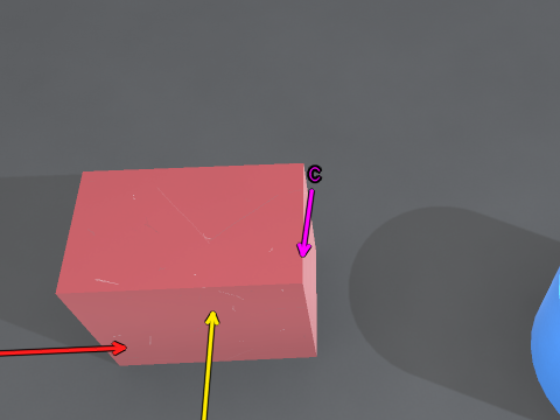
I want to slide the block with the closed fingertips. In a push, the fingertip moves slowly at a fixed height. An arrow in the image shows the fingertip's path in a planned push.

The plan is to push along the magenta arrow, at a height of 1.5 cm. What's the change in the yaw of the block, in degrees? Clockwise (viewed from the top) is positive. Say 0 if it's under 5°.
21
